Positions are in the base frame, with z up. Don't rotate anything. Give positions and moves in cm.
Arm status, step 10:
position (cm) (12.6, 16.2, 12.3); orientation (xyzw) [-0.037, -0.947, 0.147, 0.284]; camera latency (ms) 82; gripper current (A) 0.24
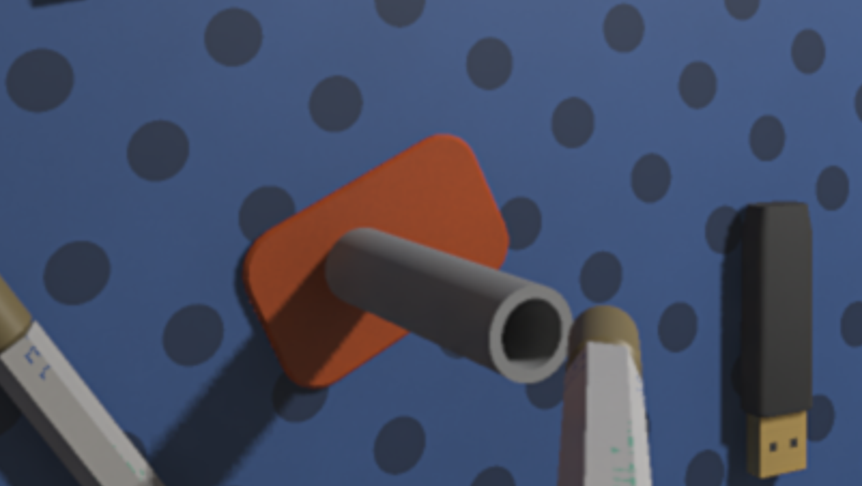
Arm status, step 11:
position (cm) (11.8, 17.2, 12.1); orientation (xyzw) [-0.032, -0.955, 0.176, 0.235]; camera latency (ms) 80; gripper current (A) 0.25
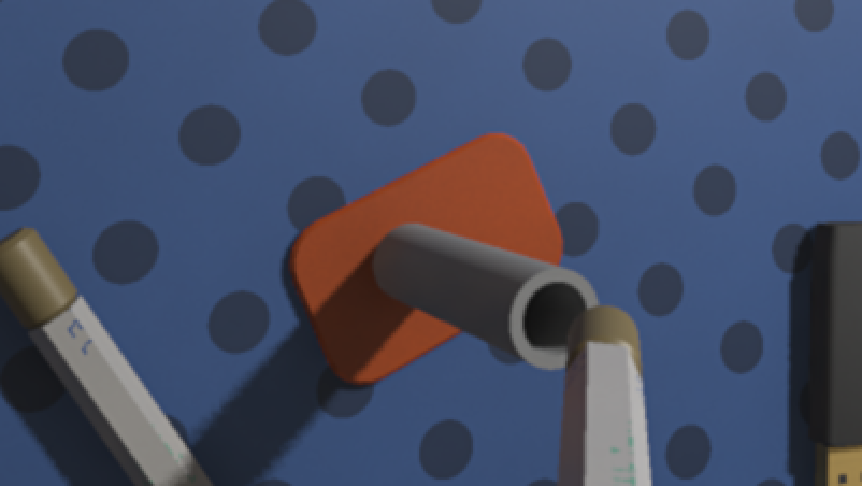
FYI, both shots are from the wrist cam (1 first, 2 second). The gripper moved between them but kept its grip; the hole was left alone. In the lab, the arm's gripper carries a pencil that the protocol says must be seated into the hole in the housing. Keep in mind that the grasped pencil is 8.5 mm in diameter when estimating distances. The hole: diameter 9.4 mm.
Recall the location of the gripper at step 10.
(12.6, 16.2, 12.3)

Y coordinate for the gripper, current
17.2
